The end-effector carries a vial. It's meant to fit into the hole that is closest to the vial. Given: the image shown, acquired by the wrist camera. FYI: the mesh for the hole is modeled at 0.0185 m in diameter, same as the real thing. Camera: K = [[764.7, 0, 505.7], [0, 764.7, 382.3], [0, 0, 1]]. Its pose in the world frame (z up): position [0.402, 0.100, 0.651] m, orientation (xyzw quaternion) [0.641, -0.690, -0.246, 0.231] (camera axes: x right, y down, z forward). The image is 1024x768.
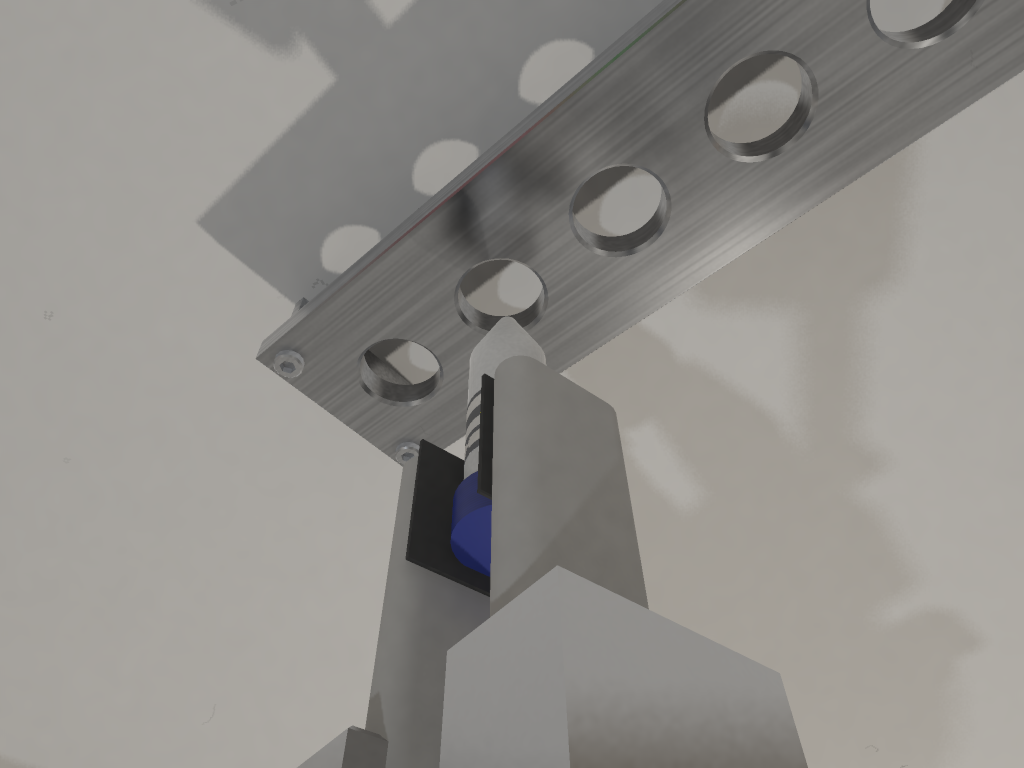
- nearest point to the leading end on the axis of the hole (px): (501, 321)
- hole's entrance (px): (501, 299)

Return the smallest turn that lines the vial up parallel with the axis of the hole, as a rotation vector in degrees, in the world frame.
[0, 0, 0]
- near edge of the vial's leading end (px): (507, 316)
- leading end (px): (507, 323)

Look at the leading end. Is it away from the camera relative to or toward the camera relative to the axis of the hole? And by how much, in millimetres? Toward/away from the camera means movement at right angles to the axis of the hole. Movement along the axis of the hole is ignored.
0.6 mm away

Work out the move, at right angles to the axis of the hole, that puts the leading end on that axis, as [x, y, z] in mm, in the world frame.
[0.7, 1.2, 0.0]
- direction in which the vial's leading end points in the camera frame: [-0.01, -0.64, 0.77]
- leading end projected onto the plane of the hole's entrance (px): (507, 302)
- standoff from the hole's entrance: 8.1 mm
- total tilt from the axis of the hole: 0.2°
